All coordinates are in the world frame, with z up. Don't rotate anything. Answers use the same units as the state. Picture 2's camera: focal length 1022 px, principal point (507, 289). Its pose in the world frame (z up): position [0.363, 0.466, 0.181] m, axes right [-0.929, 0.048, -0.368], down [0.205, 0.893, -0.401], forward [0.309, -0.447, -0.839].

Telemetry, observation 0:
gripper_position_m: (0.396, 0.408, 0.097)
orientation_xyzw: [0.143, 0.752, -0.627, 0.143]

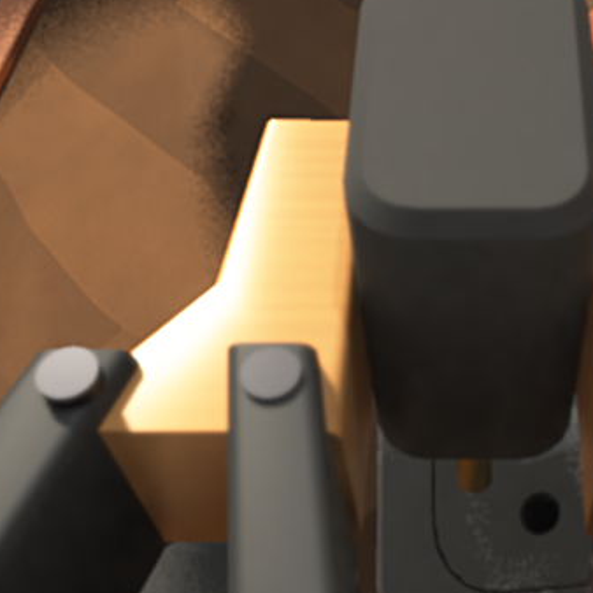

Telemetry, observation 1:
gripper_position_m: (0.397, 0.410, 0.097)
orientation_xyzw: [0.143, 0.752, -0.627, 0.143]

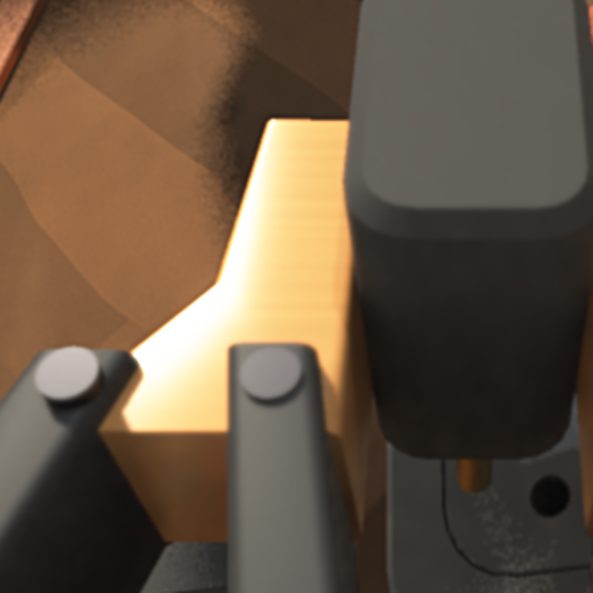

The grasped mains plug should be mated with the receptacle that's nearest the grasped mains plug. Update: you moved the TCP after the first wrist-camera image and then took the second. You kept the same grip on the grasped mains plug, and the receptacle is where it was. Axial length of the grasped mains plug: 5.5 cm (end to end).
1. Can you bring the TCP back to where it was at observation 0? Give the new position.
(0.396, 0.408, 0.097)

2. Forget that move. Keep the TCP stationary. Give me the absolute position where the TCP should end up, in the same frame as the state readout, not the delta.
(0.397, 0.410, 0.097)
